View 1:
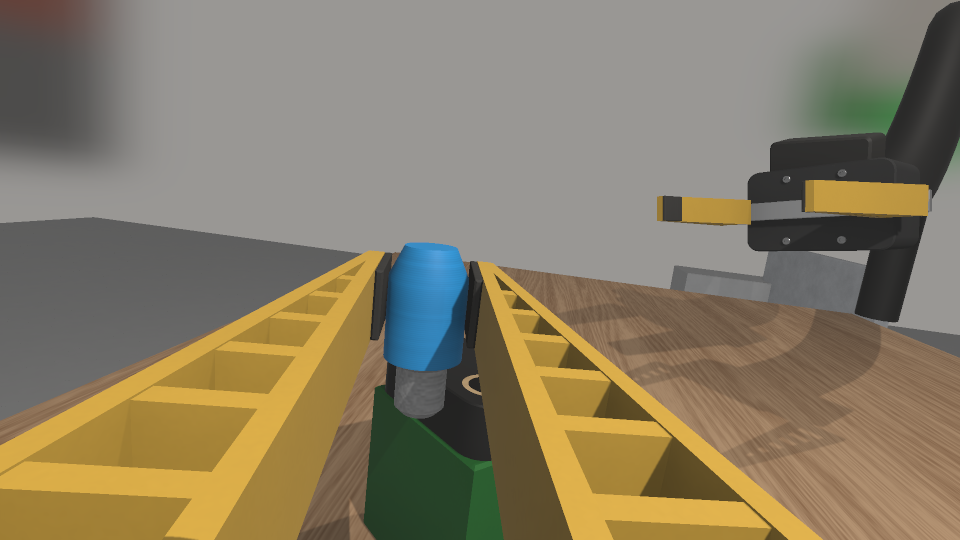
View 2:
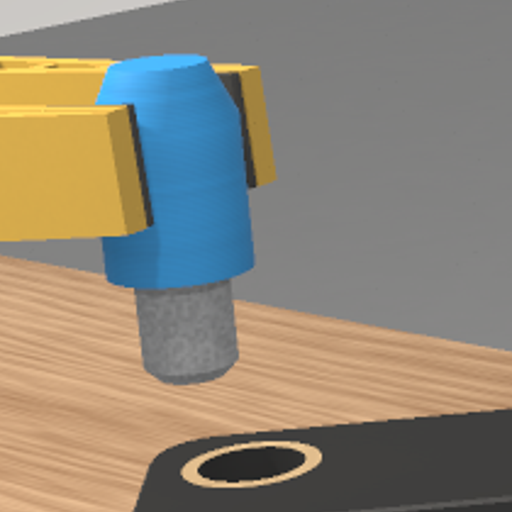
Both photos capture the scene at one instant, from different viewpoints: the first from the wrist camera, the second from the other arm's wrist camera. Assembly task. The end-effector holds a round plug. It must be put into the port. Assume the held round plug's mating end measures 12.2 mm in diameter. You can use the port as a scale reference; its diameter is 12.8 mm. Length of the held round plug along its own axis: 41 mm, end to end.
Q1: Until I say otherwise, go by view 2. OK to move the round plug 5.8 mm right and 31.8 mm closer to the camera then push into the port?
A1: Yes. It's already straight, so go ahead.
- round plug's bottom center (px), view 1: (418, 410)
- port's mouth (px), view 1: (489, 385)
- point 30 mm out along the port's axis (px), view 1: (501, 287)
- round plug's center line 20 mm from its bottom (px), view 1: (424, 332)
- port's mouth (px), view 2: (252, 464)
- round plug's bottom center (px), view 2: (192, 375)
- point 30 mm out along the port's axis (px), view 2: (222, 218)
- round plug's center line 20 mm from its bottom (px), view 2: (175, 224)
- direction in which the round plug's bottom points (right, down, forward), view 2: [0.06, 0.97, 0.25]
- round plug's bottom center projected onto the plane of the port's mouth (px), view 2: (195, 394)
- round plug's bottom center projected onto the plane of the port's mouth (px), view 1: (417, 420)
